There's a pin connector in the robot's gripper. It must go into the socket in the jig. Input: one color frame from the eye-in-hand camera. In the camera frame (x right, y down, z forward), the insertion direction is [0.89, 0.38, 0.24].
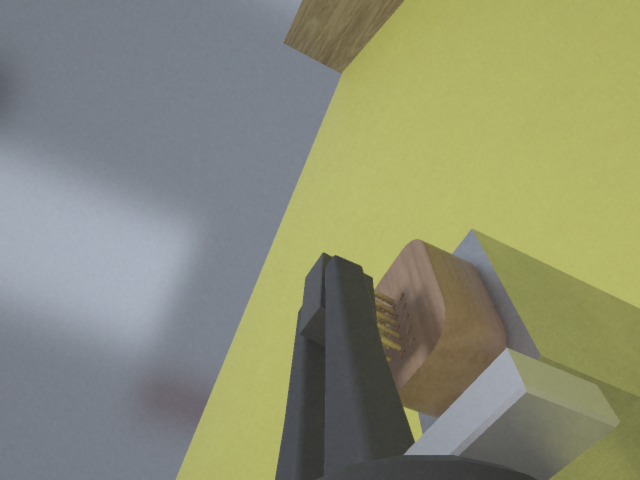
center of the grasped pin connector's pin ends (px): (391, 329)
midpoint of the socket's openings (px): (401, 323)
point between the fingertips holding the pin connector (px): (329, 288)
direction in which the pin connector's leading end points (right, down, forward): [0.86, 0.45, 0.22]
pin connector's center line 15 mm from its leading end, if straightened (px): (346, 311)
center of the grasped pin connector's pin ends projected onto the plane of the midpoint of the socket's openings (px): (399, 332)
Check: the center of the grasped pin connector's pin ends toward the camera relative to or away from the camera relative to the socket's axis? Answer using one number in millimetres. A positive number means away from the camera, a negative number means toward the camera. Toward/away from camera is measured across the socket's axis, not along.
-1
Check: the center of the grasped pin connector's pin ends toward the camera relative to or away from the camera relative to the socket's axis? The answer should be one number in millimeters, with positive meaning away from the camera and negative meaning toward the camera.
-1
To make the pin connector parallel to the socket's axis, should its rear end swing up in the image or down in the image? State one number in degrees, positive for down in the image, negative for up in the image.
4.2
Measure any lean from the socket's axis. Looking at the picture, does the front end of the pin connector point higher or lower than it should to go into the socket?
lower
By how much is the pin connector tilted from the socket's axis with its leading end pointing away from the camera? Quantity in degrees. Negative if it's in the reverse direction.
-0.2
